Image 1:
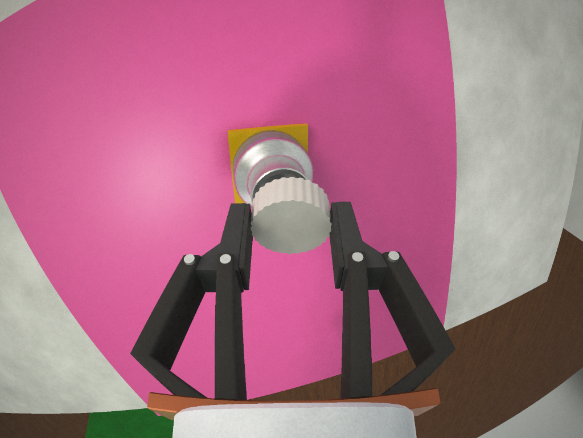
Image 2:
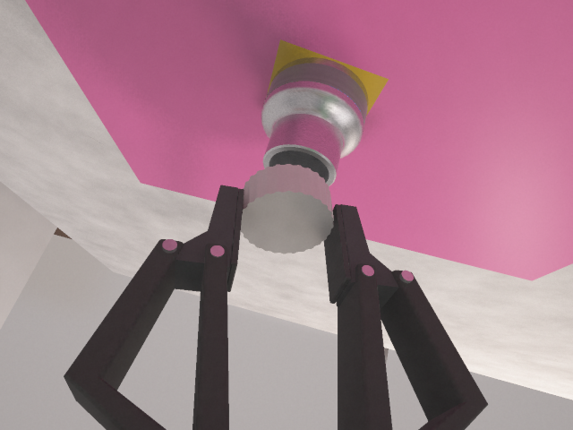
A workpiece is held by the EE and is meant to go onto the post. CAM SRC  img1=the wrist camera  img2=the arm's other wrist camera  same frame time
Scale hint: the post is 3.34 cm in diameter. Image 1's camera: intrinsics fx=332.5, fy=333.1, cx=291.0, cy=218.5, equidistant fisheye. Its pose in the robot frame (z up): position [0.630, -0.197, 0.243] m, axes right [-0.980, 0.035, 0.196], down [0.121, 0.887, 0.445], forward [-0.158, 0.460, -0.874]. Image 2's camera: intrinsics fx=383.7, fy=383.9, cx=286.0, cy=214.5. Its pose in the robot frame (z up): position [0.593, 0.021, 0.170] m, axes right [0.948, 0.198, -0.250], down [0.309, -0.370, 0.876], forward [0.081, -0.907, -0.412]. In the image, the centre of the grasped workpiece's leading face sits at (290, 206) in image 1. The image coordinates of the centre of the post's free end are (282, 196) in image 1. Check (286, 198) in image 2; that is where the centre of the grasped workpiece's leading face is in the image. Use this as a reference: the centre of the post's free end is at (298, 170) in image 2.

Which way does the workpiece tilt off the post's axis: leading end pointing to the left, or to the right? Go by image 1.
Right

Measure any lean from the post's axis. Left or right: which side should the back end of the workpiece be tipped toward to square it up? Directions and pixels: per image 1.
Right

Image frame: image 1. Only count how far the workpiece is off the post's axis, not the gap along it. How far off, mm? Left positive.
-2.4 mm

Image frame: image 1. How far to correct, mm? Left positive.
2.4 mm

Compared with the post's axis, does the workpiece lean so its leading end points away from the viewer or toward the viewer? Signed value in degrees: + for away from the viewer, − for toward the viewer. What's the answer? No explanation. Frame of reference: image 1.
-12

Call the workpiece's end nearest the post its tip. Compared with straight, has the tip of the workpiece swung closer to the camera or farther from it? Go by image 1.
closer

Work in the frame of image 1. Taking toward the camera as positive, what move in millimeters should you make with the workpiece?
-1.2 mm

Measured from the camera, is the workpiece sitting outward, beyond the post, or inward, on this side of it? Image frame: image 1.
Inward
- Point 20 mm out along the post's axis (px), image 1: (289, 215)
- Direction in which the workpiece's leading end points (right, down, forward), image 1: [-0.01, -0.74, 0.68]
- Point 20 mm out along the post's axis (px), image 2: (288, 208)
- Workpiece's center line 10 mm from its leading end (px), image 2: (286, 215)
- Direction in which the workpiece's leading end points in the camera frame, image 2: [-0.01, -0.74, 0.68]
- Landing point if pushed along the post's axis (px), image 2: (293, 171)
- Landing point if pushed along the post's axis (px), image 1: (285, 193)
